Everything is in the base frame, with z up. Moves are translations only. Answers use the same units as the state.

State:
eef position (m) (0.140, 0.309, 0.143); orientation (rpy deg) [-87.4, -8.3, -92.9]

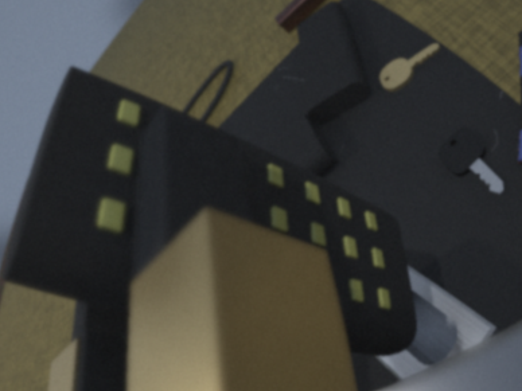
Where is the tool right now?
(0.140, 0.309, 0.143)
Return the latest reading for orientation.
[-87.4, -8.3, -92.9]
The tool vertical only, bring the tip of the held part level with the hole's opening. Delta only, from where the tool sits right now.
(0.000, 0.000, -0.031)
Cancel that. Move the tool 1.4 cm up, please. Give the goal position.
(0.140, 0.309, 0.157)
